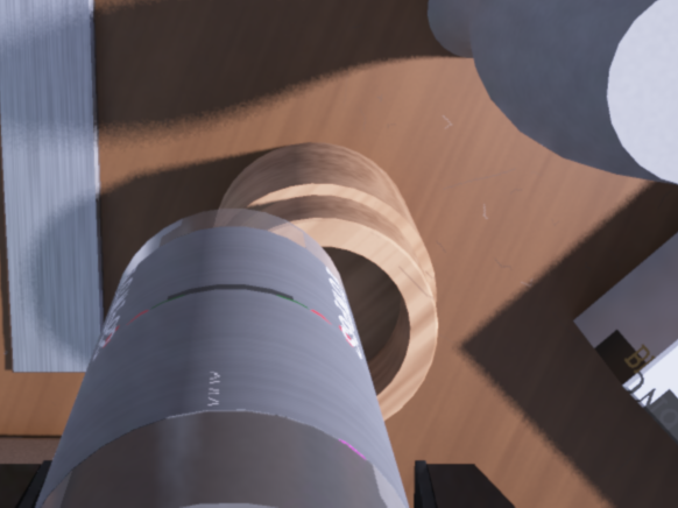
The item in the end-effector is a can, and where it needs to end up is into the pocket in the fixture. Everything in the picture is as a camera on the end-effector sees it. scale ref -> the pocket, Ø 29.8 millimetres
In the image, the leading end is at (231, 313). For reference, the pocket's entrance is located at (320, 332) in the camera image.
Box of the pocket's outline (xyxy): [230, 246, 410, 415]
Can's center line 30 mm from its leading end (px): (226, 462)
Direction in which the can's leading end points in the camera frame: [-0.09, -0.16, 0.98]
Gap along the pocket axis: 0.0297 m
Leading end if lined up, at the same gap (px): (328, 438)
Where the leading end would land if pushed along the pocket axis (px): (244, 233)
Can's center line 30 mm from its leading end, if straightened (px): (207, 462)

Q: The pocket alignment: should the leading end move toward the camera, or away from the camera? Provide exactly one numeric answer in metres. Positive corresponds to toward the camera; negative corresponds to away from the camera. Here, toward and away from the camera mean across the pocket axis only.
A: -0.0169

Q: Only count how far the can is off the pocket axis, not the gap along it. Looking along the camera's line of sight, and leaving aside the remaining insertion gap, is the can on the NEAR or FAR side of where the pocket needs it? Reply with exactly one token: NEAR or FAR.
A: NEAR

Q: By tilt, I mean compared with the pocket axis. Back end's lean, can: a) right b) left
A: a

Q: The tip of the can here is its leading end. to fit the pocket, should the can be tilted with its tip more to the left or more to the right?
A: right
